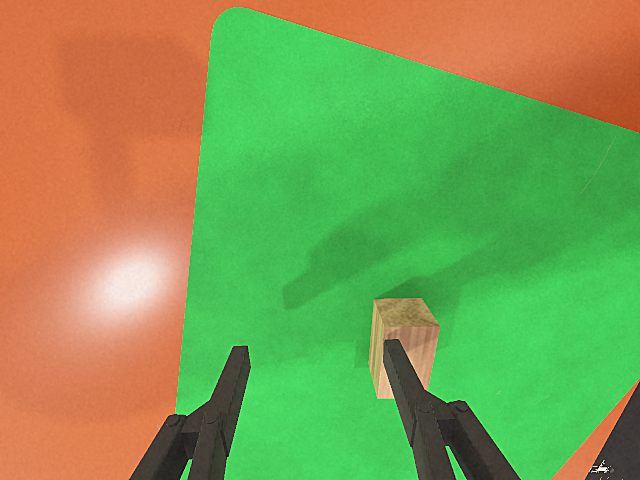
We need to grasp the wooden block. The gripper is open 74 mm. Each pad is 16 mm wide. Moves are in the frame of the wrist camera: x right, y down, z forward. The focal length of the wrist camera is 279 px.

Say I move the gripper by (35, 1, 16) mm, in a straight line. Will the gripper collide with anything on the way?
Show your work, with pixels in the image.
Path of the gripper's tip: (316, 354) to (374, 345)
Height above the table: 31 mm to 18 mm
After 9 mm, a finger hits the wooden block at (410, 337).
Answer: Yes
